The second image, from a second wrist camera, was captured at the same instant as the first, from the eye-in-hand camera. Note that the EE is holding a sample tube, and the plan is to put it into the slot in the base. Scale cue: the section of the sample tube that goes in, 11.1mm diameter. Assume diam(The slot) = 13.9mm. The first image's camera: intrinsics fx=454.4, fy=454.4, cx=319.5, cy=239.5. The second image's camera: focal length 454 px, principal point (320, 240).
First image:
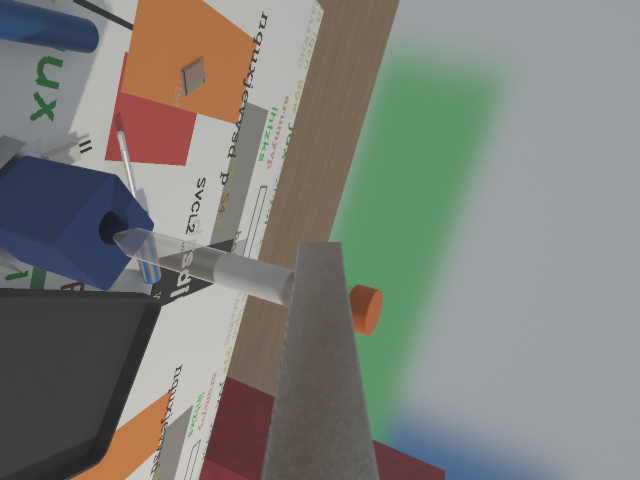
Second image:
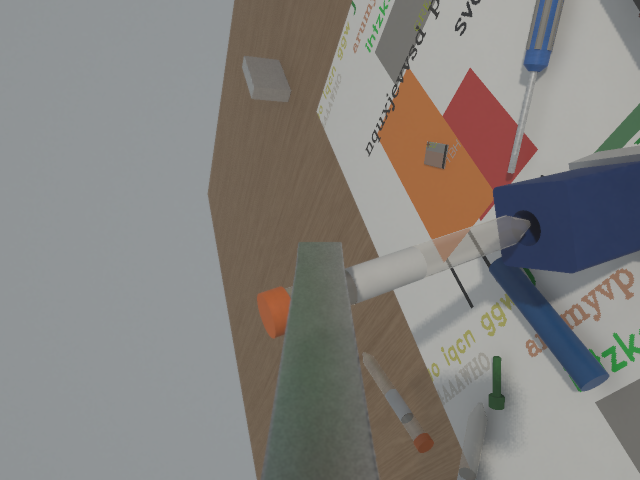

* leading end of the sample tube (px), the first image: (115, 236)
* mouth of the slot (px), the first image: (114, 227)
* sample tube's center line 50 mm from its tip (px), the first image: (219, 267)
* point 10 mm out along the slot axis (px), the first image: (134, 232)
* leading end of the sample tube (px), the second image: (527, 223)
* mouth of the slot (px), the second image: (525, 228)
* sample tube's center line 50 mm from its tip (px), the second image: (420, 261)
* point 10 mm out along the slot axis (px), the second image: (505, 233)
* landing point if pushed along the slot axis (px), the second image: (530, 222)
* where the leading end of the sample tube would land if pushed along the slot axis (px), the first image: (113, 236)
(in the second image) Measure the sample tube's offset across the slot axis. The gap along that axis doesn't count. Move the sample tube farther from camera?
Yes
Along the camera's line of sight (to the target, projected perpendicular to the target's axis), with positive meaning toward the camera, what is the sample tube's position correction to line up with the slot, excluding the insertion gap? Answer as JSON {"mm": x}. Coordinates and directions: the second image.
{"mm": -3.1}
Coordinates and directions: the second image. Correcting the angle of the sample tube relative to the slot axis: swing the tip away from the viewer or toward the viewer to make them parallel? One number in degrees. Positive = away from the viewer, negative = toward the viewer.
-1
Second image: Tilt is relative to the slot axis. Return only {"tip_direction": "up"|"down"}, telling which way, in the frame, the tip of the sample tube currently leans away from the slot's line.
{"tip_direction": "up"}
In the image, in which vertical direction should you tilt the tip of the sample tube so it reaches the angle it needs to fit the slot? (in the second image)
Down
